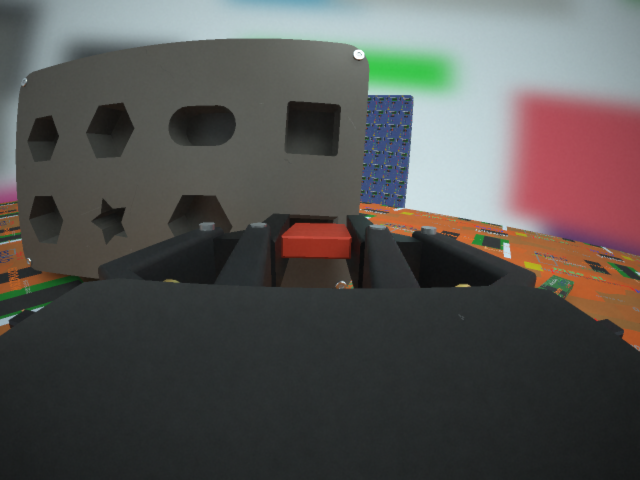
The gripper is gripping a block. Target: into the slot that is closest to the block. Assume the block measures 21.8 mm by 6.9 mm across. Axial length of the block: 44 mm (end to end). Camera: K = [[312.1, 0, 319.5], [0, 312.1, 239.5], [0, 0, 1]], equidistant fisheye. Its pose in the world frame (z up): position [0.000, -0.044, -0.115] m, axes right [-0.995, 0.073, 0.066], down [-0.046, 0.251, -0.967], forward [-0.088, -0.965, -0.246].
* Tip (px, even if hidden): (320, 231)
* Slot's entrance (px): (306, 230)
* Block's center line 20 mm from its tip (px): (318, 237)
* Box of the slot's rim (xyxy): [279, 218, 333, 242]
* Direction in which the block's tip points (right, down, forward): [0.03, -0.15, 0.99]
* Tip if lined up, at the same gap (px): (306, 233)
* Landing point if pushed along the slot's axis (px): (319, 228)
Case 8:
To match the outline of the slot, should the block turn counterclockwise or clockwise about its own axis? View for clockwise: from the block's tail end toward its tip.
Clockwise
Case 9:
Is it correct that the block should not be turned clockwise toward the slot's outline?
No
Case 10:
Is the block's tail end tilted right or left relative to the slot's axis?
Left
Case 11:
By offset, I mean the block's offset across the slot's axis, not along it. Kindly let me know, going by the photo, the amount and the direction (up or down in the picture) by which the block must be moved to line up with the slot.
Down, 0.8 mm
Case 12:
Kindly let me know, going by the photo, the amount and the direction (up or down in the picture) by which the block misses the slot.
Up, 0.8 mm
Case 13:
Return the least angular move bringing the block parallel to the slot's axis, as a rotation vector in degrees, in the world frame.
[-6, 0, 6]
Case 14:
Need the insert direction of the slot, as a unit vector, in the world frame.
[0.00, -1.00, 0.00]
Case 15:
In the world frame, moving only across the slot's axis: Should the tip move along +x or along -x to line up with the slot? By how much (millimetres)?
5.9 mm +x
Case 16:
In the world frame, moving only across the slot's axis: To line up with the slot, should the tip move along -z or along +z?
-z
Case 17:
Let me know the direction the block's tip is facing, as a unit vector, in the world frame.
[-0.11, -0.99, -0.10]
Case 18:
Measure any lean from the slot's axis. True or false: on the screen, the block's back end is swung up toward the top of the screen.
True
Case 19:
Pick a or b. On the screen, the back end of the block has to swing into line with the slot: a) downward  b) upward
a
